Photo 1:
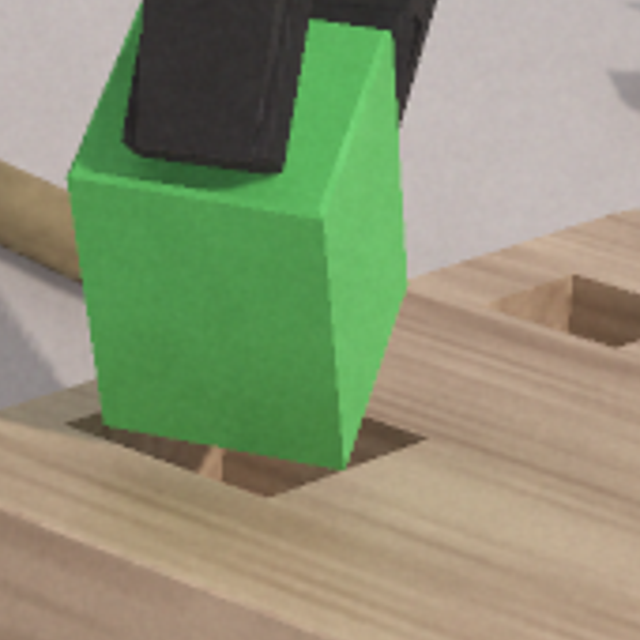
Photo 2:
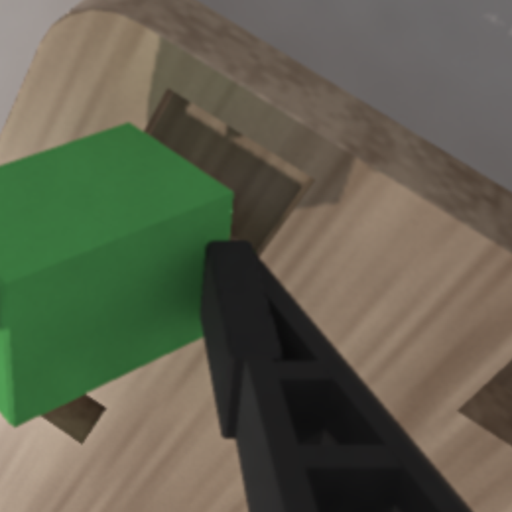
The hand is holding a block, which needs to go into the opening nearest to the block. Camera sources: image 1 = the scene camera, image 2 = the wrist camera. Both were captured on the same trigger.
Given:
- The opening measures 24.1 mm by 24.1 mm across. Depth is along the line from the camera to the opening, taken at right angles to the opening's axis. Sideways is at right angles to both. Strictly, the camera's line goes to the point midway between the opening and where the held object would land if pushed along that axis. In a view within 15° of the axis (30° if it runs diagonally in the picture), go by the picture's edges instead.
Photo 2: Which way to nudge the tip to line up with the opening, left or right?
Right
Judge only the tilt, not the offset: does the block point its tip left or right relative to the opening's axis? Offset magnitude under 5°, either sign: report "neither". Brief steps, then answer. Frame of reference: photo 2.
Tip at (177, 222)
20 mm back along its center line: (58, 270)
If it were straight, that would be at (123, 302)
The difference has a component of 73.2 px left
At about 7.77 px/mm, that's 73.2 / 7.77 = 9.4 mm
Its back end leans asin(9.4 / 20) = 28° that way, so its tip points right
Answer: Right
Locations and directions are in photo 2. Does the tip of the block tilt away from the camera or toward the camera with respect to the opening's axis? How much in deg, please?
Toward, 15°
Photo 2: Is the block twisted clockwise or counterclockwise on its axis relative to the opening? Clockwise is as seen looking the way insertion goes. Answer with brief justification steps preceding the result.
Across its tip, its midline runs from (174, 282) to (181, 157)
Matched to the opening, that would run from (157, 263) to (200, 176)
So it's rolled about 23° counterclockwise
Answer: Counterclockwise
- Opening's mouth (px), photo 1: (246, 431)
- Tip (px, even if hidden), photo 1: (257, 358)
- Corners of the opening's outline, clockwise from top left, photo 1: (63, 424), (229, 369), (429, 438), (265, 499)
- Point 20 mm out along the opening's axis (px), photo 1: (262, 225)
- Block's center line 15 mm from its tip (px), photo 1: (246, 249)
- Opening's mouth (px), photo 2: (202, 193)
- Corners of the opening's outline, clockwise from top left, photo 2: (167, 87), (315, 180), (235, 290), (102, 204)
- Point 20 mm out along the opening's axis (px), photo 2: (153, 266)
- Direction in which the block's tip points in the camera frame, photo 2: [0.83, -0.30, 0.47]
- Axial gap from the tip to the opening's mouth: 7.6 mm
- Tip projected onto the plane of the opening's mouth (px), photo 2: (195, 196)
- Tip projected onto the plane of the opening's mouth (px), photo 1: (251, 436)
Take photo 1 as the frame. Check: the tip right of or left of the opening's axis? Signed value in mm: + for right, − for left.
0.5
